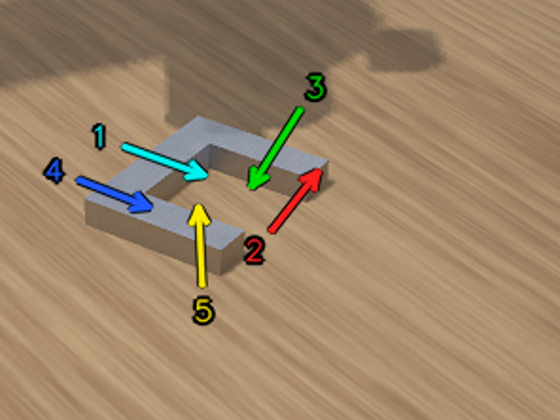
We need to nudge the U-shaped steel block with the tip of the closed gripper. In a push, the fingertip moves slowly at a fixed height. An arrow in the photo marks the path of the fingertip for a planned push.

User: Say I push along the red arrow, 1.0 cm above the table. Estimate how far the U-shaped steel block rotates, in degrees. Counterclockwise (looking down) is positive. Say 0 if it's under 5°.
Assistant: 11
